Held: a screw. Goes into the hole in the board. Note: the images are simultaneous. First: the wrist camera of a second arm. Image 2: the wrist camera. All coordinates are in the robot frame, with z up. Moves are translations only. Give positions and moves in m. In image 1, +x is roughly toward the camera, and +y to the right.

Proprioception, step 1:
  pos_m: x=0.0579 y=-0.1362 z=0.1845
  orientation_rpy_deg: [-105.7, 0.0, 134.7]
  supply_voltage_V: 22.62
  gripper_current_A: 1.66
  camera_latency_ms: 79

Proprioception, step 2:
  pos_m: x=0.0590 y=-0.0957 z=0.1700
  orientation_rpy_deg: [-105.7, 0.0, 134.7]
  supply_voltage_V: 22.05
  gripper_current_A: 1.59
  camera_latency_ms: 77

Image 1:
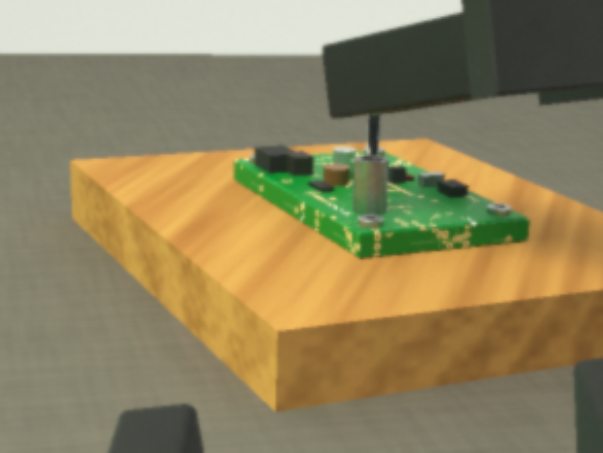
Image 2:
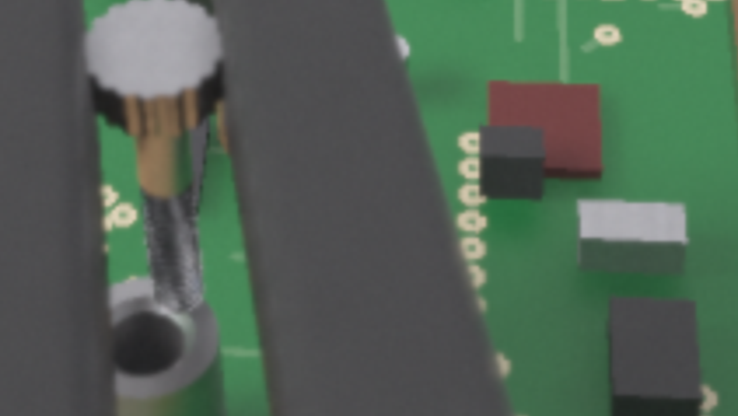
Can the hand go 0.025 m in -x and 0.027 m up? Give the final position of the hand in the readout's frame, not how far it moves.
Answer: x=0.0340 y=-0.0957 z=0.1970
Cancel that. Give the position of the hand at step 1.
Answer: x=0.0579 y=-0.1362 z=0.1845
